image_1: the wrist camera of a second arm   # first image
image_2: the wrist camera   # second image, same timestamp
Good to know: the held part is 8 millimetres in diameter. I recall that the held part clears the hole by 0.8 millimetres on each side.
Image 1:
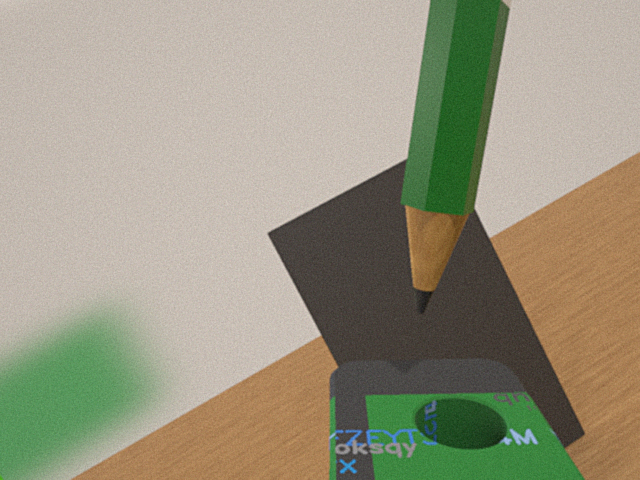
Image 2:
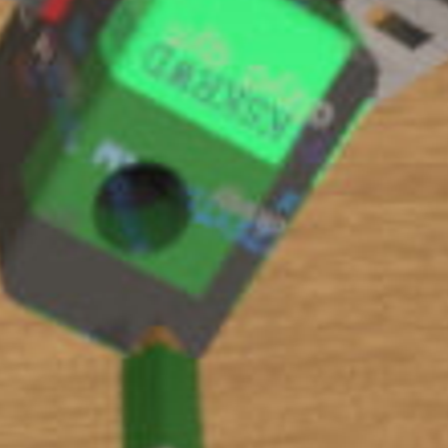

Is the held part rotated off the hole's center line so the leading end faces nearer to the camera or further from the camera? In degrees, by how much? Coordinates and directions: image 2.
further, 5°
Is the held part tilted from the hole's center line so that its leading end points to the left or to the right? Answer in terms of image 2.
right
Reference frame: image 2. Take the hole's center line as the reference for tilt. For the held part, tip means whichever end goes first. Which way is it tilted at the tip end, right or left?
right
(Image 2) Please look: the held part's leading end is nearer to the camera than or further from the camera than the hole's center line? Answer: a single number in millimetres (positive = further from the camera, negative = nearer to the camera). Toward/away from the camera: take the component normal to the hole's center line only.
6.6
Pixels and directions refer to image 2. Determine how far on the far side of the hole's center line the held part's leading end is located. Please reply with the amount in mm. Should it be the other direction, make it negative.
6.6
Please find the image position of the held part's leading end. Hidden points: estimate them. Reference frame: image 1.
[420, 312]
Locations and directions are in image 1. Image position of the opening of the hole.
[460, 419]
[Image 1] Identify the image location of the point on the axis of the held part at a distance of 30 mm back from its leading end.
[465, 33]
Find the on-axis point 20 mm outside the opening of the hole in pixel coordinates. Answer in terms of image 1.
[467, 239]
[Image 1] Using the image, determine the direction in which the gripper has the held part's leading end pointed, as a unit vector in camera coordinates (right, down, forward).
[-0.11, 0.97, 0.23]
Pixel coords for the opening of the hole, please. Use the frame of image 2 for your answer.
[142, 209]
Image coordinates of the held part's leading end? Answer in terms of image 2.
[156, 323]
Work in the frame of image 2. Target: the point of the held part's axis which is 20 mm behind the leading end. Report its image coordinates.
[160, 421]
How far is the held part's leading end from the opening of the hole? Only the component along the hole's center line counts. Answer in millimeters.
9.9 mm
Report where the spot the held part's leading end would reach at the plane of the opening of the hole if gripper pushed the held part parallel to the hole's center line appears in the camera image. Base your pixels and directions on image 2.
[141, 276]
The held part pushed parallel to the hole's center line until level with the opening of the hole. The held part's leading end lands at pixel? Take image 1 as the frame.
[418, 391]
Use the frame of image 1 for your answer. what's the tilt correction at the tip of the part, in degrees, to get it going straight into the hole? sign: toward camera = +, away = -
-3°
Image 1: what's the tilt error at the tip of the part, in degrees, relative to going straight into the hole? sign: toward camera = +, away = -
+3°
